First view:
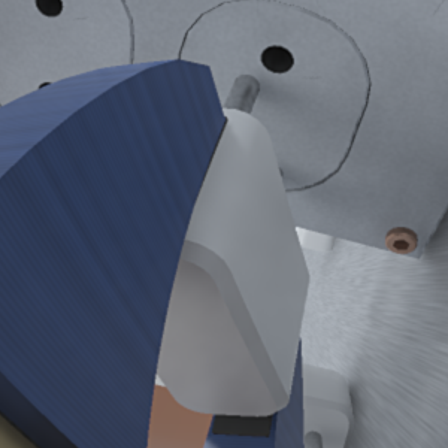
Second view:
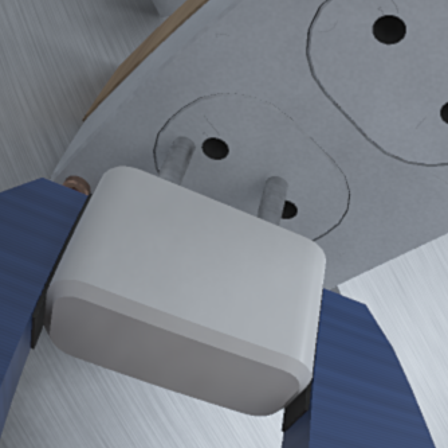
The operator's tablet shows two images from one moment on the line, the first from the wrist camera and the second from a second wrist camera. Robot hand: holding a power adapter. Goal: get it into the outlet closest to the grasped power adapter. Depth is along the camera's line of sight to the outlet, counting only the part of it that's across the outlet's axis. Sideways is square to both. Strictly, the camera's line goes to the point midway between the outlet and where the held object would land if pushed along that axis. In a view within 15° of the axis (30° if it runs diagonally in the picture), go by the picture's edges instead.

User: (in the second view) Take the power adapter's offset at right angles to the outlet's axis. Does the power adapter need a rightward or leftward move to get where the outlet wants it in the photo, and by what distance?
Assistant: Rightward, 4.5 mm
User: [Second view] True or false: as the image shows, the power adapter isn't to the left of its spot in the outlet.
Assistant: False
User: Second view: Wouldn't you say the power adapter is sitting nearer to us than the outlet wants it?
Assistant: Yes
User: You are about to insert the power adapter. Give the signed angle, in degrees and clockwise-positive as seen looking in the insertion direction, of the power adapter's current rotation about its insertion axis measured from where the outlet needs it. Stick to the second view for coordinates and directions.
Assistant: -23°
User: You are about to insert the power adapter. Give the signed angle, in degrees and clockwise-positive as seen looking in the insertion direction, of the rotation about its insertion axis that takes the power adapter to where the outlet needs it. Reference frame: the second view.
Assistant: +23°
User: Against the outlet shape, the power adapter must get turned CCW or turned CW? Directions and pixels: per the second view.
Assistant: CW
